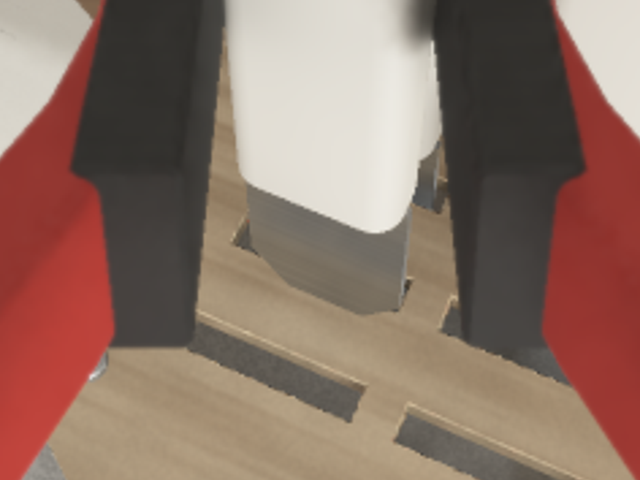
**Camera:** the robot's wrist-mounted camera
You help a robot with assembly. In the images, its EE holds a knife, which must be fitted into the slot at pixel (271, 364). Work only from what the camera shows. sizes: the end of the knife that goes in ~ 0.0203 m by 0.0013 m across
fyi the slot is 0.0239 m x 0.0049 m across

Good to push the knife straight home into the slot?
Not yet. Move the knife 7.3 mm to the left and 8.1 mm nearer to the camera. Then slide it straight in.
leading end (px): (325, 298)
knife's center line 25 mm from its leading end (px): (326, 211)
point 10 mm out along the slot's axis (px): (268, 334)
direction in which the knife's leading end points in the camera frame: [0.00, 0.63, 0.78]
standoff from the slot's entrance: 0.7 mm
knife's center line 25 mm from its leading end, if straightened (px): (325, 211)
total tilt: 0°
